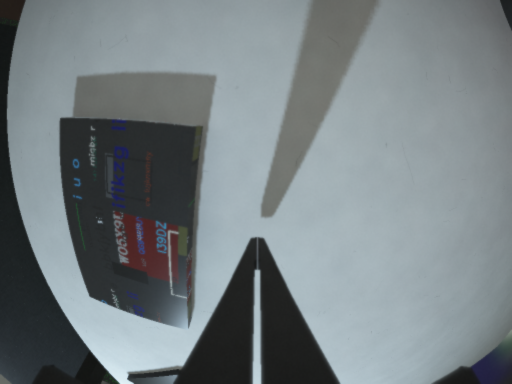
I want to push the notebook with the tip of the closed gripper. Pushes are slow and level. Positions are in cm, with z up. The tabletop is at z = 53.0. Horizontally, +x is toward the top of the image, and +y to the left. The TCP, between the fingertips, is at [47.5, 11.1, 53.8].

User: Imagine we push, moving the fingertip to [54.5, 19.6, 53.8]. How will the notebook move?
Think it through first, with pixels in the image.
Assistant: The push goes from [257, 241] to [109, 126].
In the image, it goes mostly left.
The center of mass is at [122, 236].
The push's line passes above the center of mass.
Pushing left, above the center of mass, turns it counterclockwise.
Answer: It slides, and turns counterclockwise by about 30° (seen from above).
